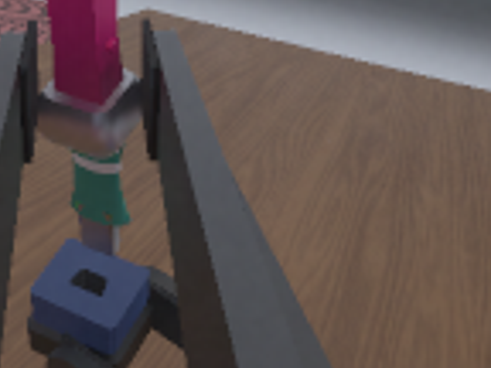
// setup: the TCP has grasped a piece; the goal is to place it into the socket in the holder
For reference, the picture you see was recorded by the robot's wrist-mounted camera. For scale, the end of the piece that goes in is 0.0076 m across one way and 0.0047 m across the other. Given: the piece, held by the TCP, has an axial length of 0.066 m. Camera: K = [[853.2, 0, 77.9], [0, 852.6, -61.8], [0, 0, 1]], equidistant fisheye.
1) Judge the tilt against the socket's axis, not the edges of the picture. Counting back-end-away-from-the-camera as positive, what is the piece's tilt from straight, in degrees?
2 degrees
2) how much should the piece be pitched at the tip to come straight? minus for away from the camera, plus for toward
-2°
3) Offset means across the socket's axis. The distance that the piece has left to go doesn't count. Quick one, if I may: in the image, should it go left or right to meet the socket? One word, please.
left
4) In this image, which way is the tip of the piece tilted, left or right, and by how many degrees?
Right, 3 degrees
